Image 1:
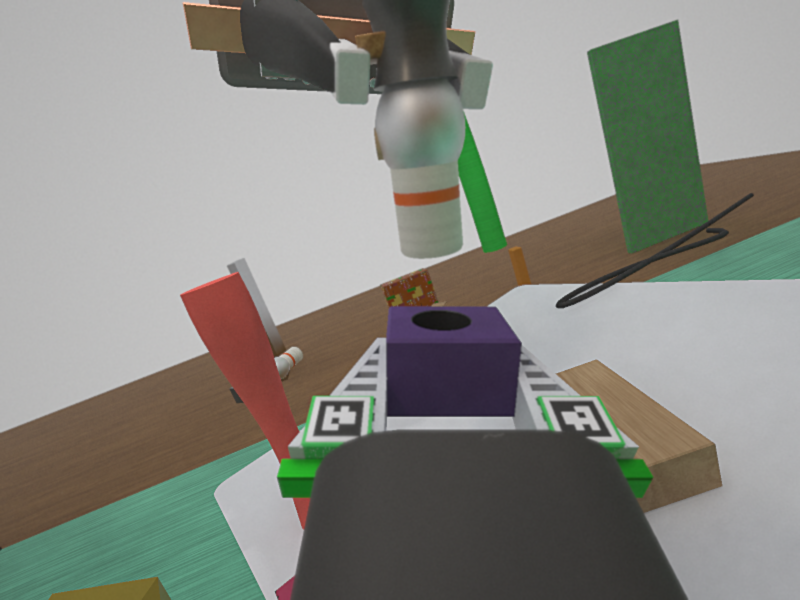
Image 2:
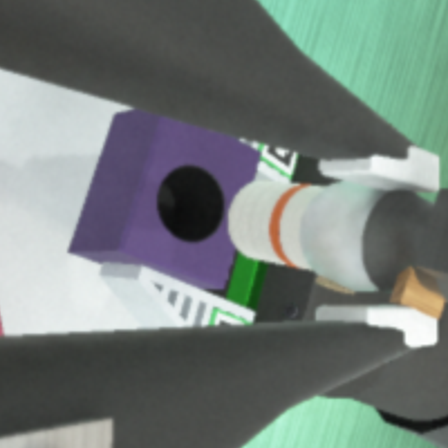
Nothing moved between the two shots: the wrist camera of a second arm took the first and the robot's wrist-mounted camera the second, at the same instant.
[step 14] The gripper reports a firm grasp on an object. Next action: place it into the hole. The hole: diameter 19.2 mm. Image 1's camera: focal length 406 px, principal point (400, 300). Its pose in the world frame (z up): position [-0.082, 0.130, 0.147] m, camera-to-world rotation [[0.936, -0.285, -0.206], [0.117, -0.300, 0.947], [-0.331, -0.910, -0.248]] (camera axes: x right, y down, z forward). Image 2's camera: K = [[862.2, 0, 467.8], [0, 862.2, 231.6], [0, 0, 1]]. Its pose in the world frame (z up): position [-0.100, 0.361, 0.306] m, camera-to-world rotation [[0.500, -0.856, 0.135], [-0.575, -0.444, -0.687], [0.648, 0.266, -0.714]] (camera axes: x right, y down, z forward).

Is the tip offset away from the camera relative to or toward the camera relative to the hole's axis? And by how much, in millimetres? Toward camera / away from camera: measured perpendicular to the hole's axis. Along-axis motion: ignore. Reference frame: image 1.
Toward, 4 mm

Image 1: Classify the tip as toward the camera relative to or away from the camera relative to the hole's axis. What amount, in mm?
Toward, 4 mm

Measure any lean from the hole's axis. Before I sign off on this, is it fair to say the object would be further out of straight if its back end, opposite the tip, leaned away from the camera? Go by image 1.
No

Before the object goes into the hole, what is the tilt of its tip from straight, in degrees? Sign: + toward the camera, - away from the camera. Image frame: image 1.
-5°
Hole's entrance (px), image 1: (441, 319)
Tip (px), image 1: (432, 249)
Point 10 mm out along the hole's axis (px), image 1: (442, 290)
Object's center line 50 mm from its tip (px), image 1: (412, 58)
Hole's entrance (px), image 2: (192, 203)
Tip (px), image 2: (258, 219)
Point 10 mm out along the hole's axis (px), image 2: (215, 201)
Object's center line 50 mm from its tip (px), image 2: (419, 244)
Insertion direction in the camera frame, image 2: [-0.78, 0.03, 0.63]
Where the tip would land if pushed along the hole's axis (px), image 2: (200, 223)
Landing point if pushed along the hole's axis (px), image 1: (430, 323)

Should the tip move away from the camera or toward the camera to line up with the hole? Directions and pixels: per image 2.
Toward
